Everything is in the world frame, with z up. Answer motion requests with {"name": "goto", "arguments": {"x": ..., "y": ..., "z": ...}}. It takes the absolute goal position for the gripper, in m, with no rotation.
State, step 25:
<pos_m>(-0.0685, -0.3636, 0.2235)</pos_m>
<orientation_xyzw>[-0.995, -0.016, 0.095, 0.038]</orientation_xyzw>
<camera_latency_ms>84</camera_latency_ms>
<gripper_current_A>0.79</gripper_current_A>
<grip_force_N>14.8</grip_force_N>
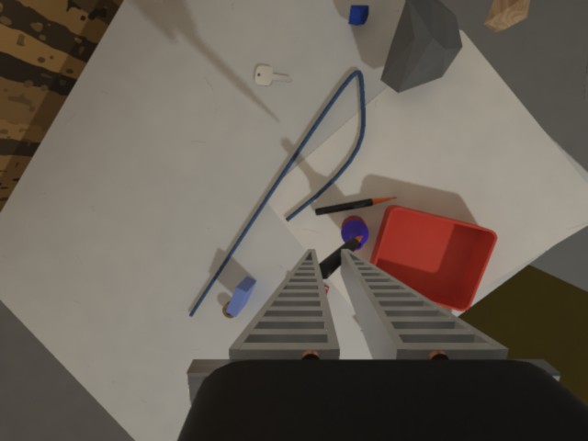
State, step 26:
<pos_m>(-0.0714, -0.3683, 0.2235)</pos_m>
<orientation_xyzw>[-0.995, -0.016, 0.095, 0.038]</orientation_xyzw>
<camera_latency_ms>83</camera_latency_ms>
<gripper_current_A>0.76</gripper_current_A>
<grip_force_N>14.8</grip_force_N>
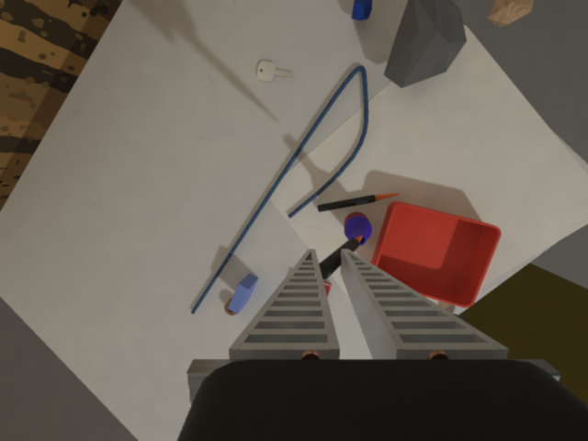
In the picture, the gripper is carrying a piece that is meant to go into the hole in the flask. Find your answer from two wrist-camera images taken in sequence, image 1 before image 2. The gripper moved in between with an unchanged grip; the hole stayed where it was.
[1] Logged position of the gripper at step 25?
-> (-0.0685, -0.3636, 0.2235)
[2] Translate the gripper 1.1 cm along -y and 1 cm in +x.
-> {"name": "goto", "arguments": {"x": -0.0614, "y": -0.3793, "z": 0.2235}}
